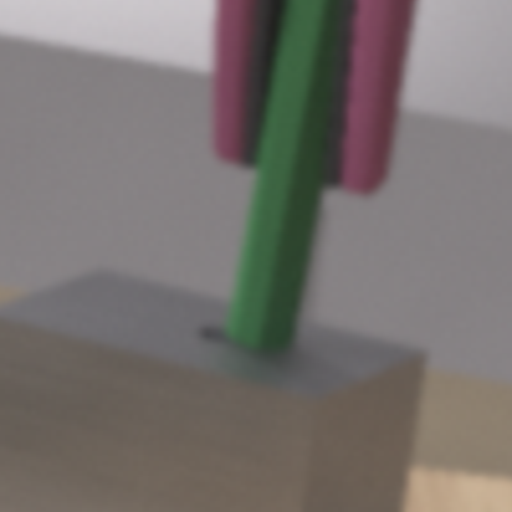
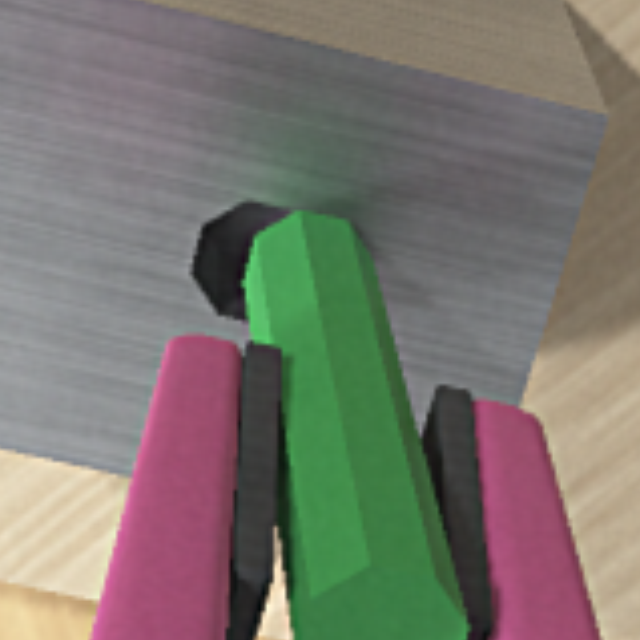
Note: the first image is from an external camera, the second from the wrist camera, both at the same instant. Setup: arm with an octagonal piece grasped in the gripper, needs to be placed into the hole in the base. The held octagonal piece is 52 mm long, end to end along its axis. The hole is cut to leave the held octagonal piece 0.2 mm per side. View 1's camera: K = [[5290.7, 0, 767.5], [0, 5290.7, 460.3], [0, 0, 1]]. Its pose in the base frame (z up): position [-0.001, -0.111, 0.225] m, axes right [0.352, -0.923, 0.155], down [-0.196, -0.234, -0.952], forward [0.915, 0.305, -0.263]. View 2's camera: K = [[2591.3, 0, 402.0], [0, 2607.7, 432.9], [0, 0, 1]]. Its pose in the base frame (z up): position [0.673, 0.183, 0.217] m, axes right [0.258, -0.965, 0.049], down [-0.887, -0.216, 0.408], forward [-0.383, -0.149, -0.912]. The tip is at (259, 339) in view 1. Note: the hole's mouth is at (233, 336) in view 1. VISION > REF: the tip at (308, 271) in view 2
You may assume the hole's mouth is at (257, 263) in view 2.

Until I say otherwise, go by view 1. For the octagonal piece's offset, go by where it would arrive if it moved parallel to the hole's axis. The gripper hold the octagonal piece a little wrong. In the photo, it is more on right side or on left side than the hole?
Right side
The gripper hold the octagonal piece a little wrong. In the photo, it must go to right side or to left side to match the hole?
Left side
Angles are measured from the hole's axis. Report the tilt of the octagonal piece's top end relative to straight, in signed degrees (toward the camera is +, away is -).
+2°
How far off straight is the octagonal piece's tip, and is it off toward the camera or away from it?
2°, away from the camera
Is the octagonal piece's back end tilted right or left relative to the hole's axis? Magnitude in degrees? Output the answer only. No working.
3 degrees right
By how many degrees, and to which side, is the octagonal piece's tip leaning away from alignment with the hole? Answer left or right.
3 degrees, left
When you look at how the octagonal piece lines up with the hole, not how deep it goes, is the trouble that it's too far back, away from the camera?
No
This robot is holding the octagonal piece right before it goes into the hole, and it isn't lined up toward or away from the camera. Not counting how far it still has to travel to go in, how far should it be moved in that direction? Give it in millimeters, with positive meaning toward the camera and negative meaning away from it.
-1.0 mm
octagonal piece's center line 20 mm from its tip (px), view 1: (287, 193)
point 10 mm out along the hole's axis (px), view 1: (243, 263)
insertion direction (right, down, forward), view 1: [-0.16, 0.95, 0.26]
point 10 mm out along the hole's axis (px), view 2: (256, 316)
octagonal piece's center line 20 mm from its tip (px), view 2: (331, 389)
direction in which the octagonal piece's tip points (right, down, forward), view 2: [-0.11, -0.42, 0.90]
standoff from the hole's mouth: 0.4 mm
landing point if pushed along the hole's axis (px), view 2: (308, 269)
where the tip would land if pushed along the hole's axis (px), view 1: (259, 342)
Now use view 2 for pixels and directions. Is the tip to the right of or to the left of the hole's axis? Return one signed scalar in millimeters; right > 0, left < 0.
3.6
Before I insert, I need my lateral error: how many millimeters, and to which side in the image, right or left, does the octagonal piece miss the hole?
3.6 mm, right
